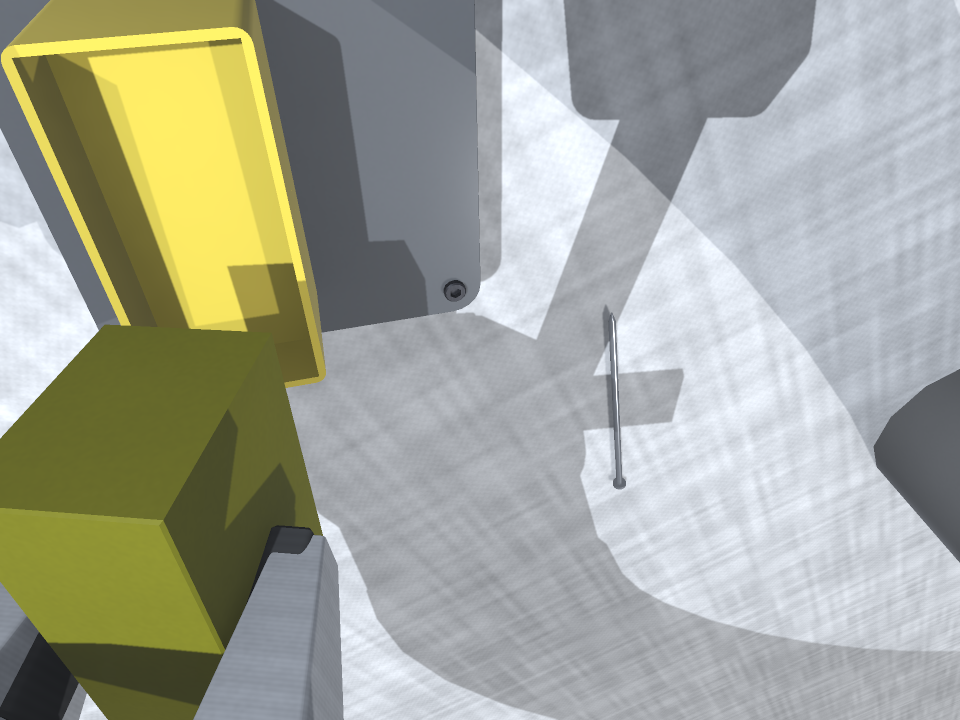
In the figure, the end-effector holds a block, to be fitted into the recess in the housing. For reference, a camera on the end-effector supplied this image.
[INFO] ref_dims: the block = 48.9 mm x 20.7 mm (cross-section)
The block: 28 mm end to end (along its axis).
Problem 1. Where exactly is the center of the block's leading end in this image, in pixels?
(237, 467)

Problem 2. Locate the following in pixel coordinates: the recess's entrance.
(197, 249)

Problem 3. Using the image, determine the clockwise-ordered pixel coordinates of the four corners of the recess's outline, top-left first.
(11, 57), (240, 38), (319, 376), (165, 403)

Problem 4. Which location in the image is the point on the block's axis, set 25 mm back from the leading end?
(152, 633)

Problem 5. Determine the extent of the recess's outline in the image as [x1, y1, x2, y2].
[11, 38, 319, 403]

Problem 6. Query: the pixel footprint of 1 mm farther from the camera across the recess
6.3

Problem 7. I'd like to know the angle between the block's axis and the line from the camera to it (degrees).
53.1°

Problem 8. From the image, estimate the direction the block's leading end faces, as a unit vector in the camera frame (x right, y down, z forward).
[0.10, -0.62, 0.78]

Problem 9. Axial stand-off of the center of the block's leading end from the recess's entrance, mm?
18.3 mm

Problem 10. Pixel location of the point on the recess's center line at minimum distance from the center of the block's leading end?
(186, 329)

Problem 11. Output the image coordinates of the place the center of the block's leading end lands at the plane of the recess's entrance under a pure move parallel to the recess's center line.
(239, 383)

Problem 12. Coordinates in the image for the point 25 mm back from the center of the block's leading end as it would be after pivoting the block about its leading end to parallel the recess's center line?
(232, 631)

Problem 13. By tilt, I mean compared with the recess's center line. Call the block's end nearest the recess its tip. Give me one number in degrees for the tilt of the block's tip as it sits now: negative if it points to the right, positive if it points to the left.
-19.5°

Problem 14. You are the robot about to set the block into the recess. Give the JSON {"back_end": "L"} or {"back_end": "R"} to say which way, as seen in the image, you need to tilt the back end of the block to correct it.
{"back_end": "R"}

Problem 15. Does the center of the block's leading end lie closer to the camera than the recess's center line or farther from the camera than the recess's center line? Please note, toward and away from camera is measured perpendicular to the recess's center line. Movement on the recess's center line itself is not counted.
Farther

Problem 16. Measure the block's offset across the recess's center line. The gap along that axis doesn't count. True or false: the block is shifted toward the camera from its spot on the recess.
False

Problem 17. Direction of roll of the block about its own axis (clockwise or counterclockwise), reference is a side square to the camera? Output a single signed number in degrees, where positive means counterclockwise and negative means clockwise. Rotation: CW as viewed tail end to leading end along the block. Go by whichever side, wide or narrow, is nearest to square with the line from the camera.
30.5

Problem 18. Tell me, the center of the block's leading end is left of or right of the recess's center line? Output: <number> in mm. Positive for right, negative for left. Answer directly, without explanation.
7.2

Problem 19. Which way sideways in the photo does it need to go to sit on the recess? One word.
left
